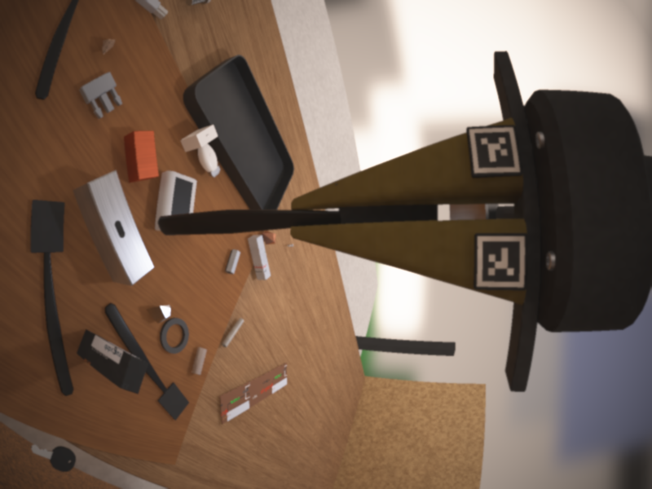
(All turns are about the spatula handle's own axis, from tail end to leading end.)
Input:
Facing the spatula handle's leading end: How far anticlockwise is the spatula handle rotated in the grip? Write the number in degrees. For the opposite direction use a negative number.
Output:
-31
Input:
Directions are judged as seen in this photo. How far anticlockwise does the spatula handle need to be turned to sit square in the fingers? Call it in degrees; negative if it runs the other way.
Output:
-31
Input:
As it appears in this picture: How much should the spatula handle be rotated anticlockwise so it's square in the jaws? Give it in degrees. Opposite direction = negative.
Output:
-31
